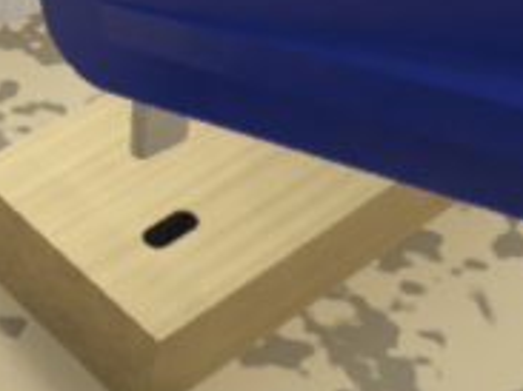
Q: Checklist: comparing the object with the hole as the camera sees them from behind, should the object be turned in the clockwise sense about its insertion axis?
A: No
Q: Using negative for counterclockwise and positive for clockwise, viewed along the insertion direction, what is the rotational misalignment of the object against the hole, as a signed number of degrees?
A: +9°
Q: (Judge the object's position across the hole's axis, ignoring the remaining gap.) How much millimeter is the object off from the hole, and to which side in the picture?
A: 2.5 mm to the left
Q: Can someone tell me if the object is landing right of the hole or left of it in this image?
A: It's landing left of it.
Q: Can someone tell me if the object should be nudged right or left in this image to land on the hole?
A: It should be nudged right.
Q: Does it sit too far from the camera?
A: No.
